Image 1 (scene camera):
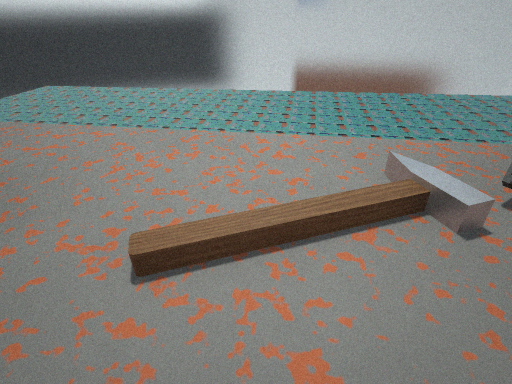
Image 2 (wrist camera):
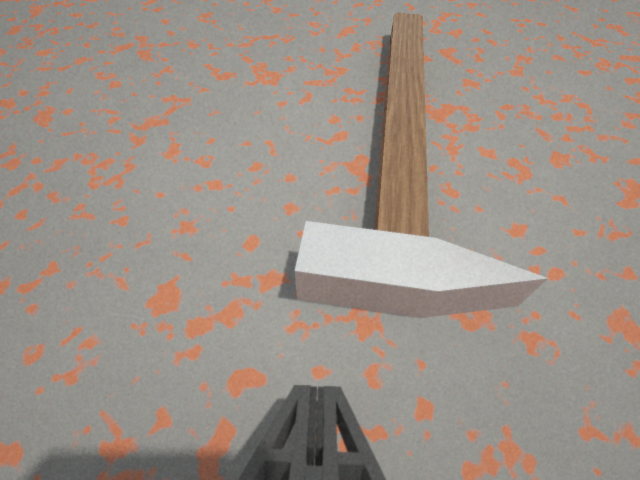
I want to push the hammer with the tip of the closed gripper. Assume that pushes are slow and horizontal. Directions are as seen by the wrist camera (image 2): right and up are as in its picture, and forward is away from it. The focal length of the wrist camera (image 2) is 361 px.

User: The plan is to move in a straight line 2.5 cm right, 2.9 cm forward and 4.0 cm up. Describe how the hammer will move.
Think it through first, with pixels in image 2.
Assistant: The push goes from (317, 394) to (387, 251).
In image 2, it goes mostly up.
The center of mass is at (393, 242). Projected to the push's height, it's at (396, 234).
The push's line passes through the center of mass.
Pushing up, through the center of mass, slides it with almost no turn.
Answer: It slides along with almost no turn.
